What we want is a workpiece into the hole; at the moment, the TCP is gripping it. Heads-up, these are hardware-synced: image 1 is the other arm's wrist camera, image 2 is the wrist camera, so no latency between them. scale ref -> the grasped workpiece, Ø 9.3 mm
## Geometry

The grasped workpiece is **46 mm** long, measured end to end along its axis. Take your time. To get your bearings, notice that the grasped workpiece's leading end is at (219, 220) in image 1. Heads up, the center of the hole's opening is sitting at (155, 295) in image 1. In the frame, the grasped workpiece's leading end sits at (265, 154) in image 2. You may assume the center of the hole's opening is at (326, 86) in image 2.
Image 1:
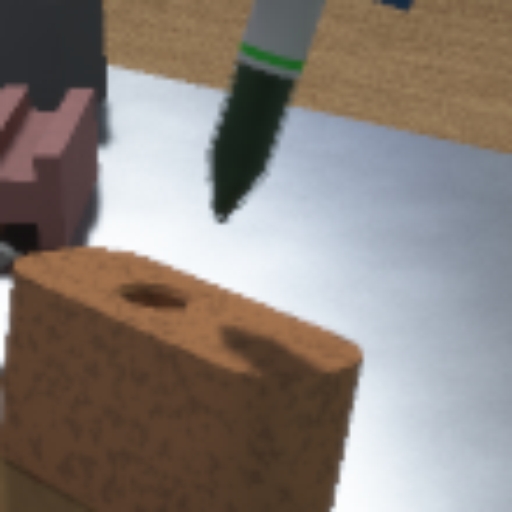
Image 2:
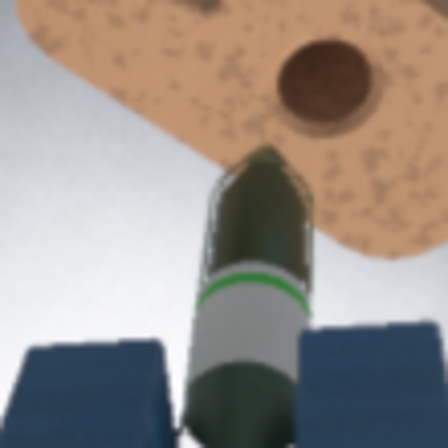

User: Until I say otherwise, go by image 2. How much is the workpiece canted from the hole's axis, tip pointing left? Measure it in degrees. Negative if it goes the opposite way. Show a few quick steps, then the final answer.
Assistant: Tip at (265, 154)
30 mm back along its center line: (248, 371)
If it were straight, that would be at (310, 362)
The difference has a component of 62.3 px left
At about 13.34 px/mm, that's 62.3 / 13.34 = 4.7 mm
Its back end leans asin(4.7 / 30) = 9° that way, so its tip points right
Answer: -9
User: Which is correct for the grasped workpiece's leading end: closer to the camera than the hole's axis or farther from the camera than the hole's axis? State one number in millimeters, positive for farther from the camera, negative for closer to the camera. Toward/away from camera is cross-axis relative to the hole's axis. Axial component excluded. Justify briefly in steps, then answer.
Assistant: Image 2: tip at (265, 154), hole at (326, 86)
Image 1: tip at (219, 220), hole at (155, 295)
Let g be the gap along the axis, d the offset away from image 2's camera, and s the offset to the right in image 2
s ≈ -7.3 mm
In image 2 it looks 4.3 mm out along the axis: 0.5 g + 0.87 d + 0.04 s = 4.3
In image 1 it looks 12.1 mm out along the axis: 0.95 g + 0.3 d - 0.06 s = 12.1
Solving: g = 13.0 mm, d = -2.2 mm
Answer: -2.2
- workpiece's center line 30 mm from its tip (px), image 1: (284, 19)
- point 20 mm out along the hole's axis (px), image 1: (174, 164)
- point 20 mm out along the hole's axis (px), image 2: (359, 194)
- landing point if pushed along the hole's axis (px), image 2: (251, 87)
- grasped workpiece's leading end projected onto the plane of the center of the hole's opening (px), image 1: (206, 304)
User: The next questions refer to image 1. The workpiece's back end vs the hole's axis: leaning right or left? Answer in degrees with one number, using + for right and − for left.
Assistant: 9
